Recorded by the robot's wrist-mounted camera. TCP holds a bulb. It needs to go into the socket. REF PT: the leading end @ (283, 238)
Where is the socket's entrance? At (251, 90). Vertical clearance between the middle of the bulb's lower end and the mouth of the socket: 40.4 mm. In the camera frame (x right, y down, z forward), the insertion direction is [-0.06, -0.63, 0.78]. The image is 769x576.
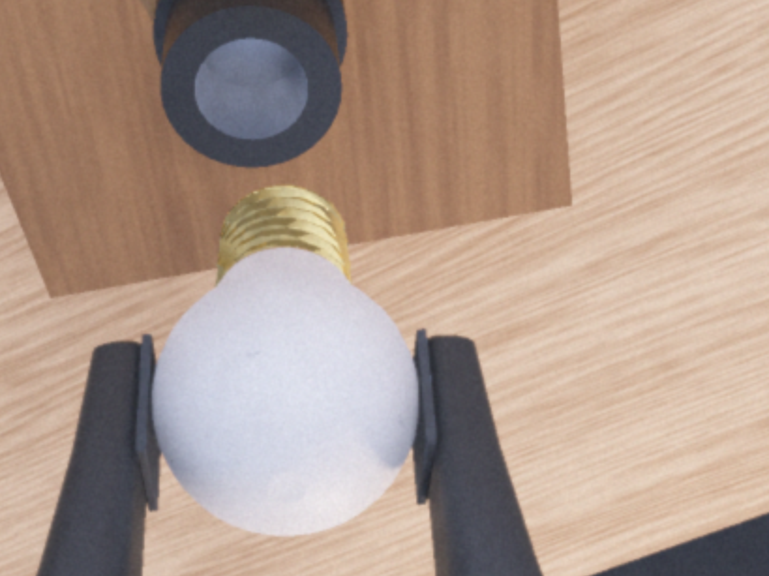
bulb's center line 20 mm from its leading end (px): (284, 322)
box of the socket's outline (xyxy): [195, 38, 307, 139]
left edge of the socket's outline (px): (194, 91)
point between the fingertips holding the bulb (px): (285, 365)
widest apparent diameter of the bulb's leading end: 117 px
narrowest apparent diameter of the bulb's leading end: 101 px
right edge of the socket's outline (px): (307, 89)
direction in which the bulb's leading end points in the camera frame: [-0.04, -0.55, 0.84]
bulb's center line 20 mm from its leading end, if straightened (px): (287, 335)
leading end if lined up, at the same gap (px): (253, 241)
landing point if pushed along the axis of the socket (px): (276, 88)
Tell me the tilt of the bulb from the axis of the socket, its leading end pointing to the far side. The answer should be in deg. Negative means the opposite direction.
+6
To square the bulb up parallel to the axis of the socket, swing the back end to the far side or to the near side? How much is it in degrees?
6° to the far side
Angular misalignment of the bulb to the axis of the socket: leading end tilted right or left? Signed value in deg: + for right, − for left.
+1
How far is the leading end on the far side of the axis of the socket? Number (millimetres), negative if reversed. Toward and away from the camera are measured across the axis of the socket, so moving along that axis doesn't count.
0
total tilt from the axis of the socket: 6°
